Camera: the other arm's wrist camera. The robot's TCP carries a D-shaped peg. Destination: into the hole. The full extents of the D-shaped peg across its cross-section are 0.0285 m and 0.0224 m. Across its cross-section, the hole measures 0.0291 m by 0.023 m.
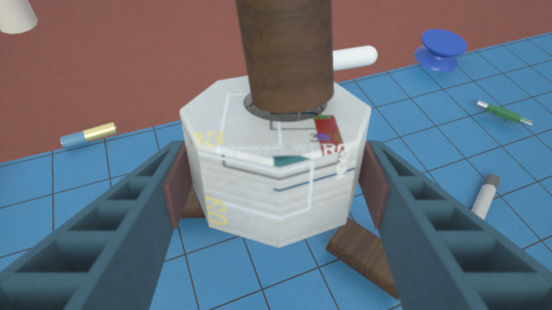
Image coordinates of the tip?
(292, 94)

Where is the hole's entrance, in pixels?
(285, 101)

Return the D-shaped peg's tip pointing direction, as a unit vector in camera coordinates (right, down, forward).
[0.12, 0.83, 0.54]

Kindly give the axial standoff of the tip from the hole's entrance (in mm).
2.1

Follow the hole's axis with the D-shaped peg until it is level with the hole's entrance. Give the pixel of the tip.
(292, 100)

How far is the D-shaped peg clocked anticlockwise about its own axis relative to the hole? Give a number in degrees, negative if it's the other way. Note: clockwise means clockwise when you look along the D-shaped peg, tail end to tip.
1.3

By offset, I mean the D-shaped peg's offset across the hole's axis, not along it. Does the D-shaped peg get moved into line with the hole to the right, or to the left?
left

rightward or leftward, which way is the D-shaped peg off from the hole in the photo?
rightward

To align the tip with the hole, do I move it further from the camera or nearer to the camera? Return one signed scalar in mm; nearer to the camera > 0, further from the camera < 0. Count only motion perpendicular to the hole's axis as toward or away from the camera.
0.9

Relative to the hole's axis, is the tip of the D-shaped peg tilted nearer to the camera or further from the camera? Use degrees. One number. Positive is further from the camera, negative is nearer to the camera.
-1.8

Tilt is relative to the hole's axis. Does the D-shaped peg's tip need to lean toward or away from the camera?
It needs to lean away from the camera.
